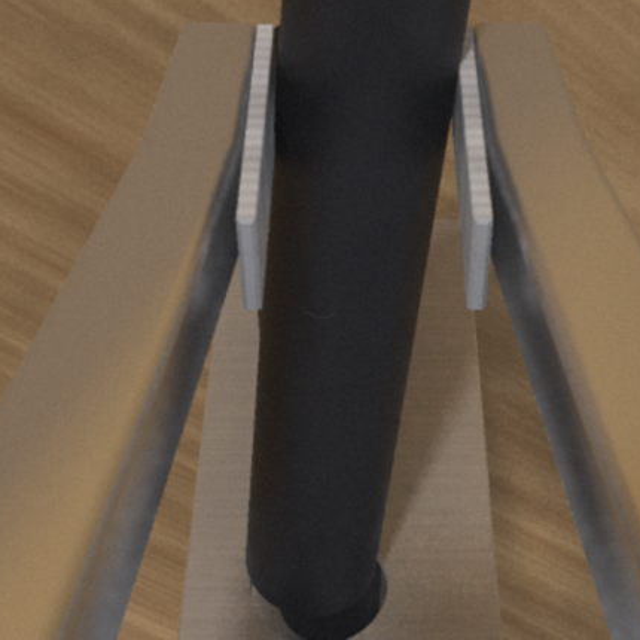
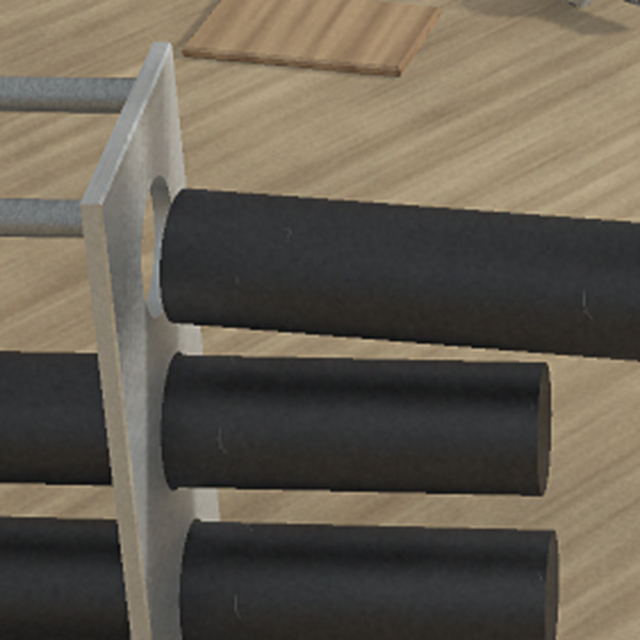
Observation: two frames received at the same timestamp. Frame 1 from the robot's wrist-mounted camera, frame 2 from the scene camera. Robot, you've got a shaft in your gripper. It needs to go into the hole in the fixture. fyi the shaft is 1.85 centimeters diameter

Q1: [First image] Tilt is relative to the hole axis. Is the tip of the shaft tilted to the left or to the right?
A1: The tip is tilted to the left.

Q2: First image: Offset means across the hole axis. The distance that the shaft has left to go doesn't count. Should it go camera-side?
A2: Yes.

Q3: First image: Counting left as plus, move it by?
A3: -1 mm
